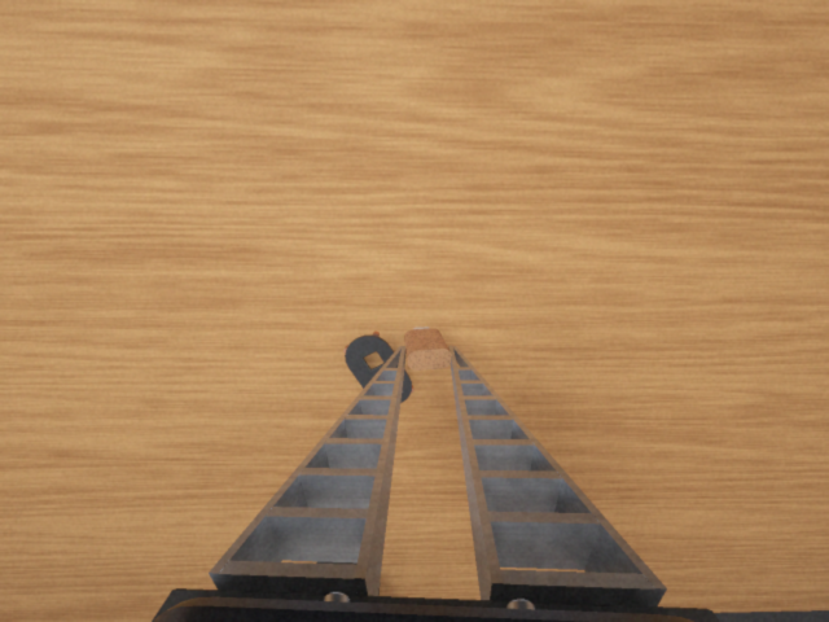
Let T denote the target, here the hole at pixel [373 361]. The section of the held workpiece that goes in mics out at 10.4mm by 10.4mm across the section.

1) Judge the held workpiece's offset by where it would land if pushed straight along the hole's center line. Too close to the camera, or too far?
Too close.
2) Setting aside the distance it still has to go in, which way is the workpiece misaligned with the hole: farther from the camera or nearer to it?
Nearer
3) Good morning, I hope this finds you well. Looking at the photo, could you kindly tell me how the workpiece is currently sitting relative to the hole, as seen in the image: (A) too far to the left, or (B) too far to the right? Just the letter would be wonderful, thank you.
B
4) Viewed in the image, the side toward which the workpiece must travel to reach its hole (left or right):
Left
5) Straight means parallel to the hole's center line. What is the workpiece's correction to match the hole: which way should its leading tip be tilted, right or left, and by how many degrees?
Right, 4 degrees
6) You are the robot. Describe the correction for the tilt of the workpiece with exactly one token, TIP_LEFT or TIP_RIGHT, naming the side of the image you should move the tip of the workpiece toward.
TIP_RIGHT
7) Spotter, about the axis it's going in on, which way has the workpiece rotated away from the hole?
Clockwise
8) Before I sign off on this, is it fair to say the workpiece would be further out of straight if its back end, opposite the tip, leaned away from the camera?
No
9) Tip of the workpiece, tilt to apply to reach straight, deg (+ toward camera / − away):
3°
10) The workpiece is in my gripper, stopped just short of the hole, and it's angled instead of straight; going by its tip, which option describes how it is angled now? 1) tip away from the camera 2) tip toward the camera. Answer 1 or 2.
1
